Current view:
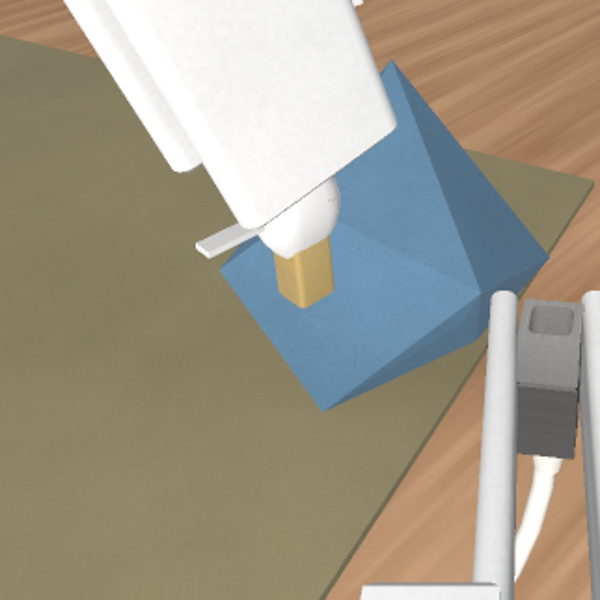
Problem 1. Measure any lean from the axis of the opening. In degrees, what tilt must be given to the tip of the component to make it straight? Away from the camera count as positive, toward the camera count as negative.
-3°

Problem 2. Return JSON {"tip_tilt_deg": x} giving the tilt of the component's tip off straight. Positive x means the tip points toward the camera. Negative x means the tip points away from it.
{"tip_tilt_deg": -3}

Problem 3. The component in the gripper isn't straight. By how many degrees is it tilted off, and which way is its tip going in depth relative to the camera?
3°, tip away from the camera

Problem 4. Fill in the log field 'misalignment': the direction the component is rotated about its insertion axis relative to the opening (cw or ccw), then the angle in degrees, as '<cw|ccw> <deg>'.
cw 31

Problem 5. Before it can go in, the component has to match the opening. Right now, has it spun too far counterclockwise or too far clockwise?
clockwise

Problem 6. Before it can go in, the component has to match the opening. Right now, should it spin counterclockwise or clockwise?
counterclockwise

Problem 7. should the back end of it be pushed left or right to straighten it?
left

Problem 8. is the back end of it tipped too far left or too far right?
right

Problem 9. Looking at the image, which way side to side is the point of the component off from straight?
Left

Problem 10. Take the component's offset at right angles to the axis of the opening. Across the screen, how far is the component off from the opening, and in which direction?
34.0 mm to the left

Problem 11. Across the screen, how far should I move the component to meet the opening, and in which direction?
34.0 mm to the right

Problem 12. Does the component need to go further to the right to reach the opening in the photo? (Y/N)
Y
